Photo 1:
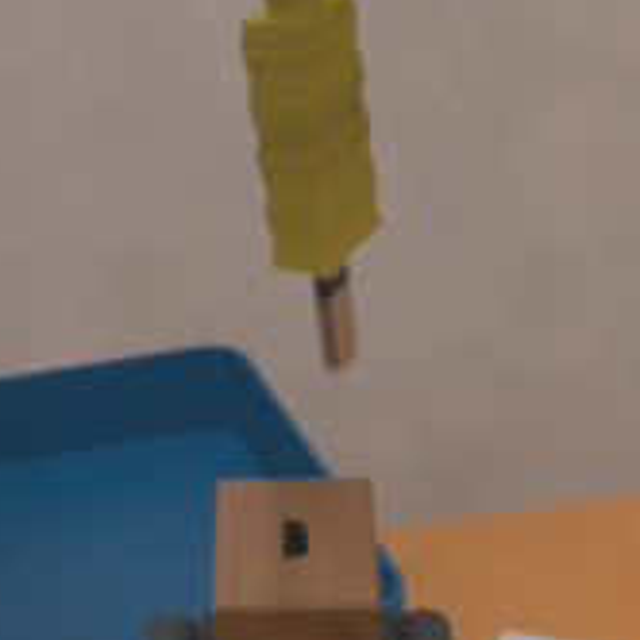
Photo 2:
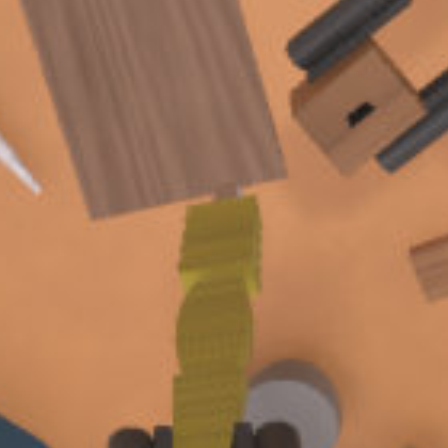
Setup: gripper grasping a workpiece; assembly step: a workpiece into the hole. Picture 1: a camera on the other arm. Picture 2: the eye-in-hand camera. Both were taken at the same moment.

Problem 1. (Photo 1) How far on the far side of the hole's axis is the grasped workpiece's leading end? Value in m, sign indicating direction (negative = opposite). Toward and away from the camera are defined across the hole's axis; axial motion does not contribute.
0.0260
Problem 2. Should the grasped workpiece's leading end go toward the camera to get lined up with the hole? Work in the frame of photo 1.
Yes
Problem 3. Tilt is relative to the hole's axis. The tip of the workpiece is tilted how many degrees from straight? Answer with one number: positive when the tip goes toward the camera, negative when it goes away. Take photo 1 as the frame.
+5°
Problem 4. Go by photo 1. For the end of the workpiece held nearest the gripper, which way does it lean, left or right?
left
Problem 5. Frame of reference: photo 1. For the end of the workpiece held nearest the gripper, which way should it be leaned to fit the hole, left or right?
right
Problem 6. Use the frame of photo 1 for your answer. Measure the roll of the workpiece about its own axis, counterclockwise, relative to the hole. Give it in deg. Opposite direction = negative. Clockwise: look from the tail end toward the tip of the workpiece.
-29
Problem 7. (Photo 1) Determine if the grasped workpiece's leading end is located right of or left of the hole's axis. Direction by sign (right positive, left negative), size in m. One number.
0.0049
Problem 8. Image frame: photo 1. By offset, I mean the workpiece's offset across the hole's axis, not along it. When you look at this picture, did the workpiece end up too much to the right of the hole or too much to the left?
right
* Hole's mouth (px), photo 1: (295, 538)
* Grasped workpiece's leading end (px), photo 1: (343, 365)
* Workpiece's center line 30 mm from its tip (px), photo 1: (309, 101)
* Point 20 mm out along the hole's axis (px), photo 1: (292, 365)
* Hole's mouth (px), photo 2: (359, 113)
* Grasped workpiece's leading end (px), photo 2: (227, 186)
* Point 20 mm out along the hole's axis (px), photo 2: (366, 137)
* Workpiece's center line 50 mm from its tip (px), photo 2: (216, 313)
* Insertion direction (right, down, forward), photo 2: [0.07, -0.28, 0.96]
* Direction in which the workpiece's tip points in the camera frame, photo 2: [0.07, -0.41, 0.91]
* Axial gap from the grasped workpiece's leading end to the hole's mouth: 0.0017 m
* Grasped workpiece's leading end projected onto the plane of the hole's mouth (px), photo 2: (227, 183)
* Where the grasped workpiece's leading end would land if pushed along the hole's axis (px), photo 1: (343, 378)
